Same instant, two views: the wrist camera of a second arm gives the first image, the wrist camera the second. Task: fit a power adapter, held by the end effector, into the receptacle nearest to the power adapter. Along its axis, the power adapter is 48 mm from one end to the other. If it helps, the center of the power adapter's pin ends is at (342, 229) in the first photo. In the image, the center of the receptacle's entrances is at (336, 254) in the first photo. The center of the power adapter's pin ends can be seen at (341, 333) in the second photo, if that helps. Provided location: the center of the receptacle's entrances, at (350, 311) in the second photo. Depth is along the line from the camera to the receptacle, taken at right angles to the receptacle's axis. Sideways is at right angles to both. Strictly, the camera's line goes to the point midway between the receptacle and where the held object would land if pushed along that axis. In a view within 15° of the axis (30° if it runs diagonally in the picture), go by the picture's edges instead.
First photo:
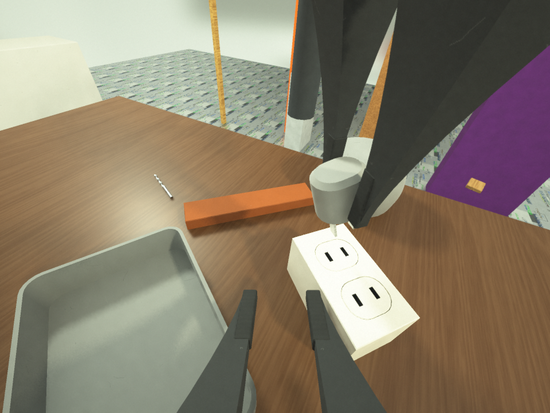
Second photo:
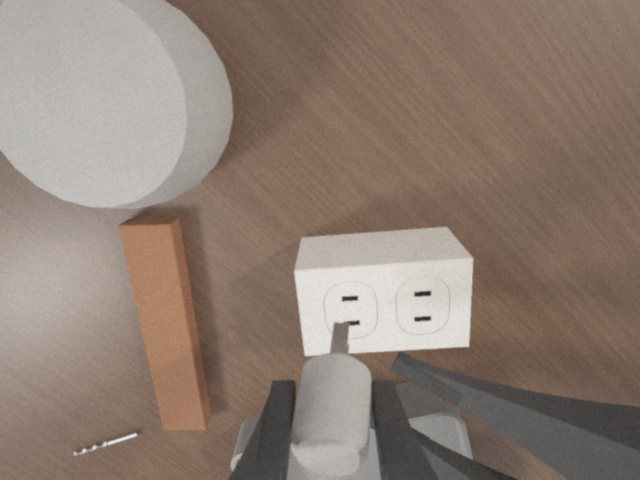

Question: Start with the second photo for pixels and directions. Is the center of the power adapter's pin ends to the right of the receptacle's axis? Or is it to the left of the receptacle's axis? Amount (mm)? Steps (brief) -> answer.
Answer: Tip at (341, 333), receptacle at (350, 311)
Gap along the axis ≈ 20.0 mm
Pushed straight in, it lands at (341, 308)
Its miss has a component of 9.7 px to the left
Scale that way ≈ 2.23 px/mm
Offset = 9.7 / 2.23 = 4.3 mm
=> Left, 4.3 mm
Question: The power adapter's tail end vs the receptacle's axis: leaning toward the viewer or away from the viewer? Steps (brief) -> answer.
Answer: Tip at (341, 333)
30 mm back along its center line: (334, 403)
If it were straight, that would be at (343, 385)
The difference has a component of 20.5 px away from the viewer
At about 2.4 px/mm, that's 20.5 / 2.4 = 8.5 mm
Its tail end leans asin(8.5 / 30) = 16° that way, so its tip points toward the viewer
=> Away
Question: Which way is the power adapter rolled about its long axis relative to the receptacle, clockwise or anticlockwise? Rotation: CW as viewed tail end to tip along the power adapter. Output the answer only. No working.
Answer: Clockwise
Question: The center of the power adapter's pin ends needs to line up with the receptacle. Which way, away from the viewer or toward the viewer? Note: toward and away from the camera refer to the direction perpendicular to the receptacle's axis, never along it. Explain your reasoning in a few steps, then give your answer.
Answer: The second photo: tip at (341, 333), receptacle at (350, 311)
The first photo: tip at (342, 229), receptacle at (336, 254)
Let g be the gap along the axis, d the offset away from the second photo's camera, and s the offset to the right in the second photo
s ≈ -4.4 mm
In the second photo it looks 8.6 mm out along the axis: 0.51 g + 0.86 d + 0.02 s = 8.6
In the first photo it looks 15.8 mm out along the axis: 0.63 g - 0.59 d - 0.5 s = 15.8
Solving: g = 20.0 mm, d = -1.7 mm
=> Away
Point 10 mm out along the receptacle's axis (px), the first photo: (340, 245)
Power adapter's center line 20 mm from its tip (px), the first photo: (340, 208)
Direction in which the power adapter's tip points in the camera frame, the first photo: [0.25, 0.71, 0.66]
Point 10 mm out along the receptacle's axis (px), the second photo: (351, 323)
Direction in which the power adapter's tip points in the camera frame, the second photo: [0.13, -0.60, 0.79]
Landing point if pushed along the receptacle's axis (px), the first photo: (335, 248)
